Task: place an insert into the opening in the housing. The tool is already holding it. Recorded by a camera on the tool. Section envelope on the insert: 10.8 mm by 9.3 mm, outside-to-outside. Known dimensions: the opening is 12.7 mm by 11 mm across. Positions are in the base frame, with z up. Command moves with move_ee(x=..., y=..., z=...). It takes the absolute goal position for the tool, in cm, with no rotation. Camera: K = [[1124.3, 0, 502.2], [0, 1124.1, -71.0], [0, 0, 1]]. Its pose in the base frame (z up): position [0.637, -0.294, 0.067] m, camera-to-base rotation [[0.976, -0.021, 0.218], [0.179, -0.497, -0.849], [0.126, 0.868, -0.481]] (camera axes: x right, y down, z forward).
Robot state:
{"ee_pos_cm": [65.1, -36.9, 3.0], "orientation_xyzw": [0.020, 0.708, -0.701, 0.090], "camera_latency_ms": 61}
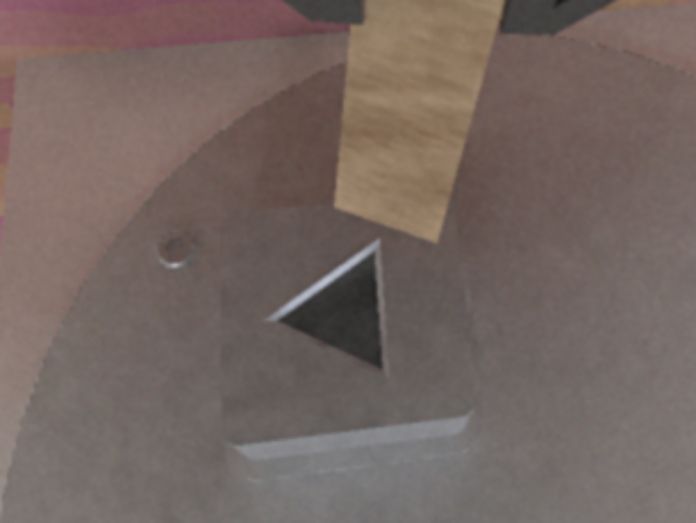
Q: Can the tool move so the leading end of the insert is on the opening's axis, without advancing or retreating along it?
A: move_ee(x=64.5, y=-37.0, z=3.8)
